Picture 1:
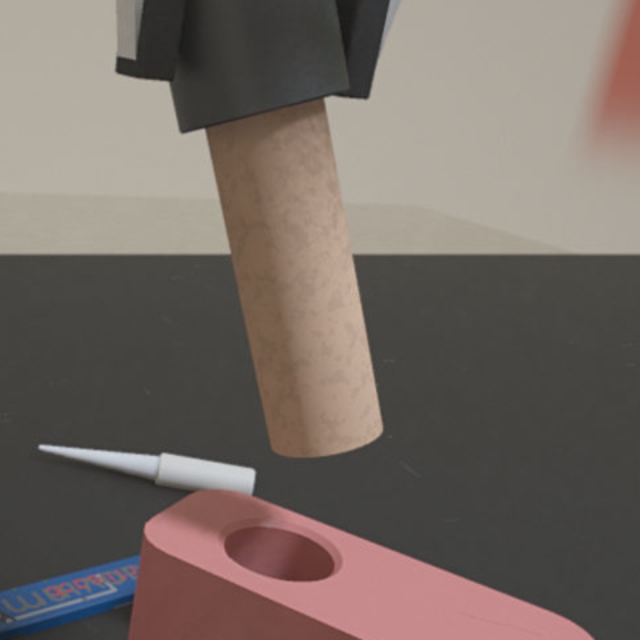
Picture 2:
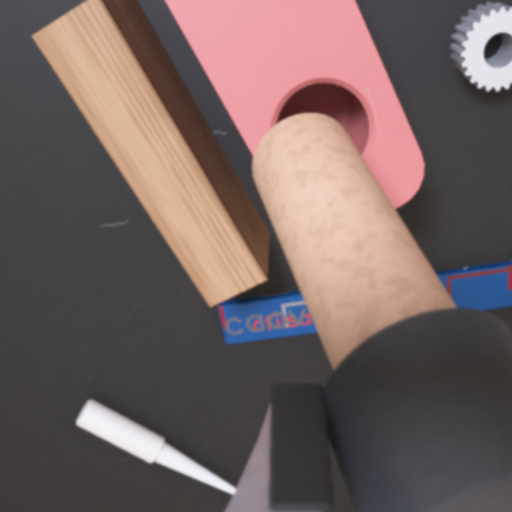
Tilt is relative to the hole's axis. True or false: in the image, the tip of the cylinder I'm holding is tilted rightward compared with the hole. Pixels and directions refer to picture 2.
False
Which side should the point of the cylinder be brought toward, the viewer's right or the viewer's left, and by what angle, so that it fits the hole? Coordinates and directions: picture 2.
The viewer's right, 15°
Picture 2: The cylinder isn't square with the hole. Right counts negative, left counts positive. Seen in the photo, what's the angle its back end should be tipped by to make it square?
15°
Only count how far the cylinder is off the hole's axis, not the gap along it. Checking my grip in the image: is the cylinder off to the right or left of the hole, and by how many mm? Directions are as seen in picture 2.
Left, 6.2 mm
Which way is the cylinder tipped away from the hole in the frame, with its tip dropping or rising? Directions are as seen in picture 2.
rising
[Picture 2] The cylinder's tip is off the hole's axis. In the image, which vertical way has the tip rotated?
Up
